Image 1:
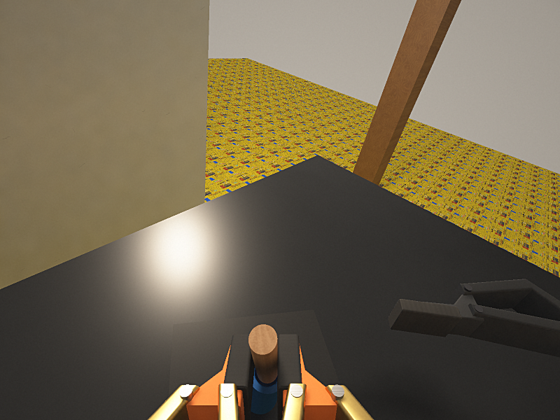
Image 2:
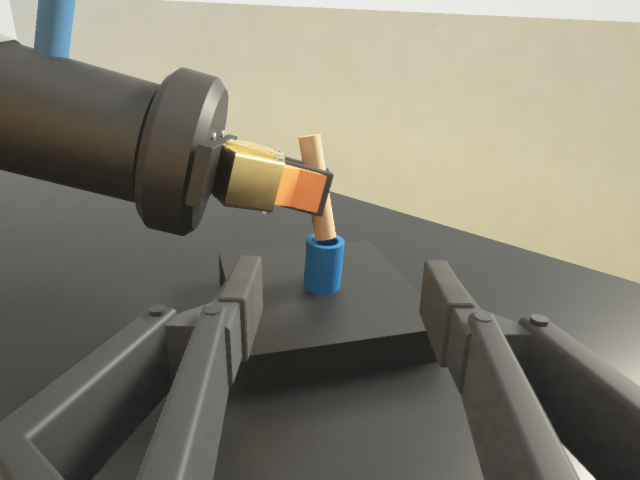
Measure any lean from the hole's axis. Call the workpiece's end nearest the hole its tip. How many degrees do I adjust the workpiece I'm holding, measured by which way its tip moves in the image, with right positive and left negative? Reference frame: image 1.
-6°

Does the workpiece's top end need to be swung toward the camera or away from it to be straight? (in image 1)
The top end needs to be swung away from the camera.

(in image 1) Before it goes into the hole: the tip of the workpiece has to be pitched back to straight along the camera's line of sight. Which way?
Toward the lens
